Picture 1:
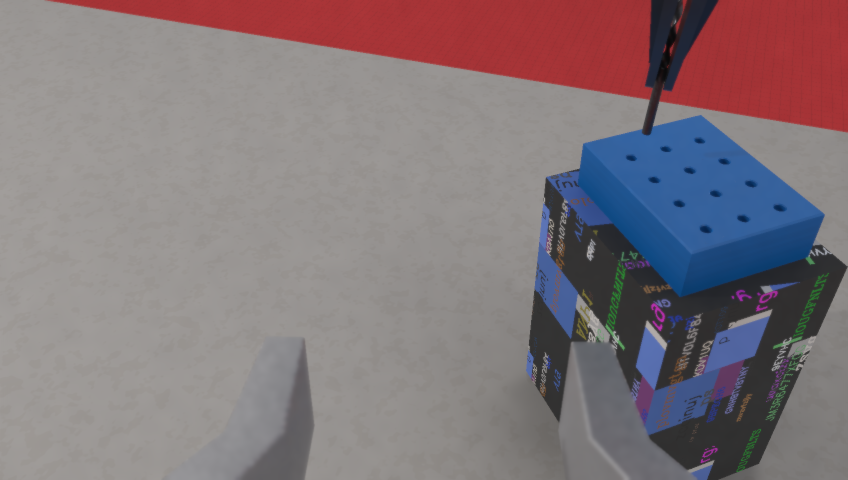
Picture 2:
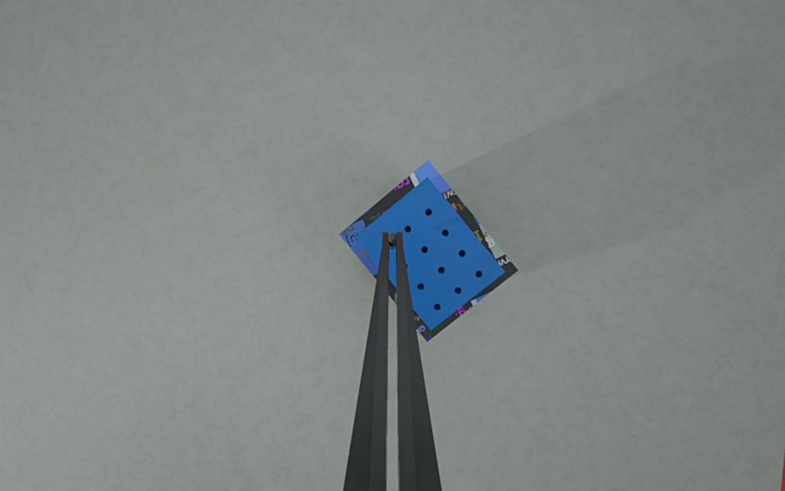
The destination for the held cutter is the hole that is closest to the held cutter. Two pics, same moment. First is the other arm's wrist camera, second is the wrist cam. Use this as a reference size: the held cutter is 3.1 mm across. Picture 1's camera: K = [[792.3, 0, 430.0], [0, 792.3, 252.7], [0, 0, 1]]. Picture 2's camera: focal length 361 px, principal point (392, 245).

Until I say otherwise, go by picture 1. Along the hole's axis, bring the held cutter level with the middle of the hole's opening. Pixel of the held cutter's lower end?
(641, 158)
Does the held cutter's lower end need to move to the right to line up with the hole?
no
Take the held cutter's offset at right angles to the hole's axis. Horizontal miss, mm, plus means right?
3 mm
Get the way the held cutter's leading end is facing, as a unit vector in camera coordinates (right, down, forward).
[-0.07, 0.81, 0.58]
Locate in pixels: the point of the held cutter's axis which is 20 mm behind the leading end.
(660, 77)
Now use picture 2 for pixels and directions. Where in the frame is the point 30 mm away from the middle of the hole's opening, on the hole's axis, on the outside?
(383, 249)
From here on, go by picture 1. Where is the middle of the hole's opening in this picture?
(631, 157)
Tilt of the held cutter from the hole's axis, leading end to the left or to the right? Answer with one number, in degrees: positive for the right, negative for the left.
-3
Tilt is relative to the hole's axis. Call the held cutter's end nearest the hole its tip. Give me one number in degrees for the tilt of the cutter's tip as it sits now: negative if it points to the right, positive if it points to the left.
+3°
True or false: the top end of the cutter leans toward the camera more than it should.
False
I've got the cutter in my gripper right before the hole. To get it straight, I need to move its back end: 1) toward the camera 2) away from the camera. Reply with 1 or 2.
1
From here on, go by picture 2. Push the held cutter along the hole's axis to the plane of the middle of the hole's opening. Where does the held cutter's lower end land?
(393, 245)
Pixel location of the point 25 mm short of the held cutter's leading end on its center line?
(392, 242)
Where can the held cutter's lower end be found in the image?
(392, 246)
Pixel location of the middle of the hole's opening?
(387, 245)
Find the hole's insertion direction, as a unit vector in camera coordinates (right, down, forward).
[0.05, -0.05, 1.00]
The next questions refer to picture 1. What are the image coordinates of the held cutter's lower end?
(646, 133)
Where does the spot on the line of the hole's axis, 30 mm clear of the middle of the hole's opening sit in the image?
(646, 79)
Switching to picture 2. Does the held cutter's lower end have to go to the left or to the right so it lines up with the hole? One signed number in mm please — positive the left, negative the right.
3
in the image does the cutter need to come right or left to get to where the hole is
left
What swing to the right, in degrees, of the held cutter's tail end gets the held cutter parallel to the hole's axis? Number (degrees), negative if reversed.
-3
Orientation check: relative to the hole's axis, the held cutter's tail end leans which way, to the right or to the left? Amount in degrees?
3° right
